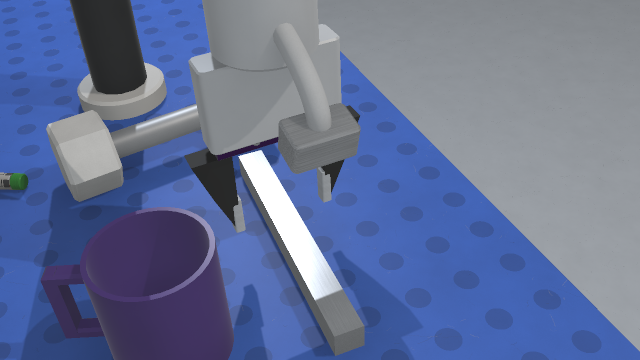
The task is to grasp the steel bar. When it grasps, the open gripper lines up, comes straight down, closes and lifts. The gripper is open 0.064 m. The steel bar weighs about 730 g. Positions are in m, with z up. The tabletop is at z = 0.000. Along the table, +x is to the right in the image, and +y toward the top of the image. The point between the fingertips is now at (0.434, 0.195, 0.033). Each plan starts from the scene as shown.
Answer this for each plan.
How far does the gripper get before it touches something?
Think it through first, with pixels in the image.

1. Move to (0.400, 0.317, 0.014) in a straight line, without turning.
Path of the gripper's tip: (282, 212) to (253, 141)
Height above the table: 0.033 m to 0.014 m
Nothing is in the way.
Answer: All the way

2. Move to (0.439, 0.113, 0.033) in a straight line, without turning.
Path of the gripper's tip: (282, 212) to (284, 293)
Height above the table: 0.033 m to 0.033 m
After 0.034 m, a finger hits the mug at (197, 216).
Answer: About 0.034 m

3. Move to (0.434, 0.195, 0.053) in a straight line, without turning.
Path of the gripper's tip: (282, 212) to (280, 192)
Height above the table: 0.033 m to 0.053 m
Nothing is in the way.
Answer: All the way

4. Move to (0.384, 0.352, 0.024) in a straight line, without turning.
Path of the gripper's tip: (282, 212) to (238, 111)
Height above the table: 0.033 m to 0.024 m
After 0.149 m, a finger hits the dumbbell at (198, 124).
Answer: About 0.149 m

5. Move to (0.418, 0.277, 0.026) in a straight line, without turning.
Path of the gripper's tip: (282, 212) to (268, 156)
Height above the table: 0.033 m to 0.026 m
Nothing is in the way.
Answer: All the way
